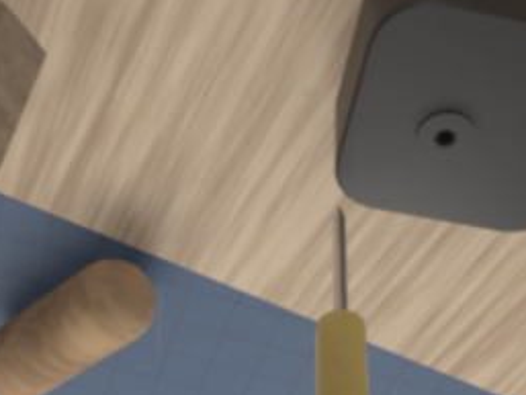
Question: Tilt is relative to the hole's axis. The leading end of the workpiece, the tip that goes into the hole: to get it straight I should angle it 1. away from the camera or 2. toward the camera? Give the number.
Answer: 1

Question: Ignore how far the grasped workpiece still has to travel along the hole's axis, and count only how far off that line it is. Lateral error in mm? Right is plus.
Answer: -22 mm

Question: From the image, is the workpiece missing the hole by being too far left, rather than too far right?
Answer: Yes

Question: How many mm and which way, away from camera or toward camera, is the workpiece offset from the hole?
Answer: 12 mm away from the camera.

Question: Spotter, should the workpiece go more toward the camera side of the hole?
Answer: Yes
